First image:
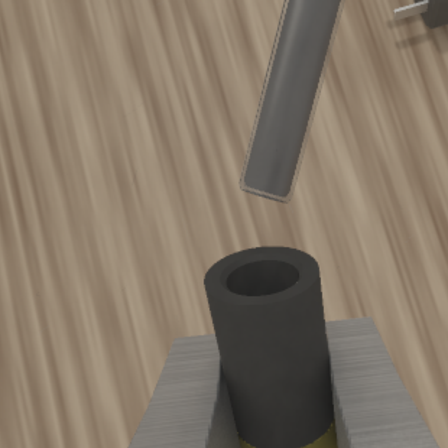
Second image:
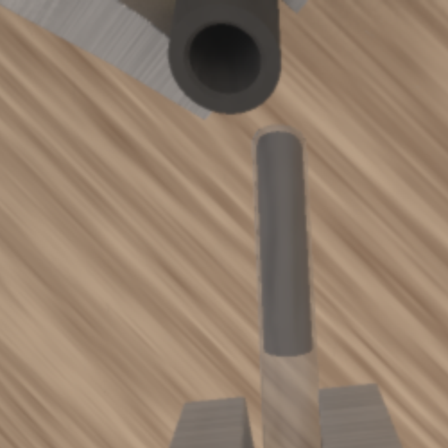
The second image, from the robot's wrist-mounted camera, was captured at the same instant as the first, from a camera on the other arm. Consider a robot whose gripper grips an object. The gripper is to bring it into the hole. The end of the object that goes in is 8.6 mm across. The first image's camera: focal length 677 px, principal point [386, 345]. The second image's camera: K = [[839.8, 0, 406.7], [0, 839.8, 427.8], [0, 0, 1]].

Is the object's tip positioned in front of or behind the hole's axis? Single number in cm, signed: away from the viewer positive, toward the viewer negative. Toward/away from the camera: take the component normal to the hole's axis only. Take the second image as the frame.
0.82
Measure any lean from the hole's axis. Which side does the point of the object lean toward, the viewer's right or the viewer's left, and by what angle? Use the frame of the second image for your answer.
The viewer's left, 2°
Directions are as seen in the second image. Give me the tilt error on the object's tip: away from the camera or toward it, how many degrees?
Toward the camera, 30°
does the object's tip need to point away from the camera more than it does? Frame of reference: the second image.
yes
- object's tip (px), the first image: [264, 196]
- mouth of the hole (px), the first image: [262, 273]
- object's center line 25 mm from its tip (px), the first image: [306, 33]
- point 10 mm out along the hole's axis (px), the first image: [252, 212]
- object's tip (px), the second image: [278, 138]
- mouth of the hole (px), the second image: [225, 61]
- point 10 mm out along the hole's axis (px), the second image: [223, 92]
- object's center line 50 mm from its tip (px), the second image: [292, 447]
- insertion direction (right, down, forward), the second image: [-0.12, -0.74, 0.66]
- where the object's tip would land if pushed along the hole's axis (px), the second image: [278, 115]
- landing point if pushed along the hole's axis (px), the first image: [270, 237]
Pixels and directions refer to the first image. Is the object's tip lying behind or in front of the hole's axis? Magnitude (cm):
behind, 1.15 cm
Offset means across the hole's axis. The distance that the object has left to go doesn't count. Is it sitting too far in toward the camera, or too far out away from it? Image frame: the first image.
Too far out away from it
